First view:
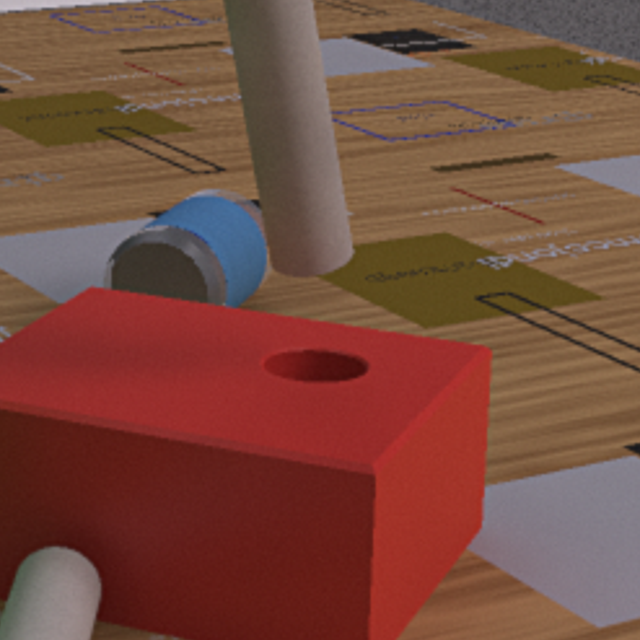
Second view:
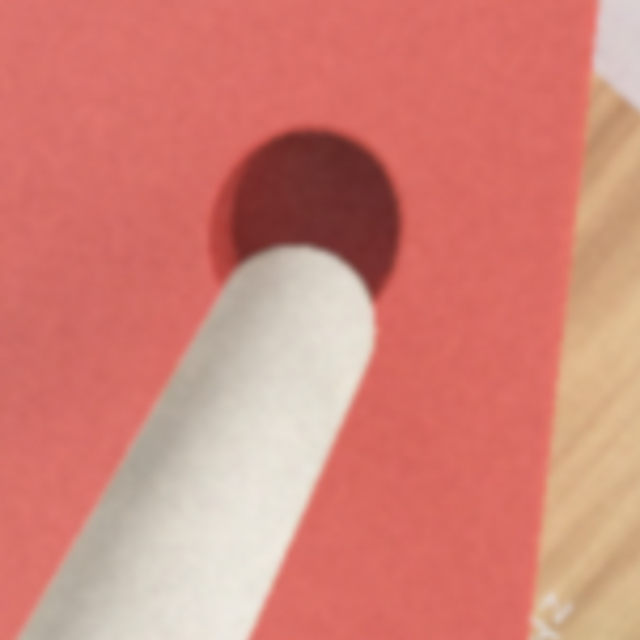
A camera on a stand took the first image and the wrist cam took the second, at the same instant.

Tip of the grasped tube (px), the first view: (311, 256)
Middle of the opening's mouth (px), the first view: (314, 364)
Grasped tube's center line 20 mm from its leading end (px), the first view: (293, 148)
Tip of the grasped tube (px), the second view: (292, 330)
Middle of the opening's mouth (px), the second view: (302, 234)
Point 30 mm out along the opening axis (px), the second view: (279, 262)
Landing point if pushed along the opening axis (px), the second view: (306, 306)
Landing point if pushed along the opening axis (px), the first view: (307, 375)

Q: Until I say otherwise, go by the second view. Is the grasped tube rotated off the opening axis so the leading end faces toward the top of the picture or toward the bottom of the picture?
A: Up

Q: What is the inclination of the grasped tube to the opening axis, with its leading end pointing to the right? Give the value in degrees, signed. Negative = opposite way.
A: +6

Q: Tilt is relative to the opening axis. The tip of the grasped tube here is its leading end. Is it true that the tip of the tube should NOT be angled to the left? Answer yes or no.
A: no

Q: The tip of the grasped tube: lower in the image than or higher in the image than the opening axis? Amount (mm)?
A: 6.1 mm lower

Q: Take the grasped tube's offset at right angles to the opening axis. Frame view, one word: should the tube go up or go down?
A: up

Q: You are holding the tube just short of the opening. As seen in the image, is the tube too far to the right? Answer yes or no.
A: Yes

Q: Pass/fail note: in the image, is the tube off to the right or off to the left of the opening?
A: Off to the right

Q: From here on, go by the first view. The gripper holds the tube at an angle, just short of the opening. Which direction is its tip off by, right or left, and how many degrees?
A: Right, 11 degrees

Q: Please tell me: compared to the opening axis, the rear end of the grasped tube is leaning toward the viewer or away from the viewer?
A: Toward

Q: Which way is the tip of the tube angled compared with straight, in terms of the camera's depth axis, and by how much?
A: Away from the camera, 12°

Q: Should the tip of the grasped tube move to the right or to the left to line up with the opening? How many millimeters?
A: 1.2 mm right
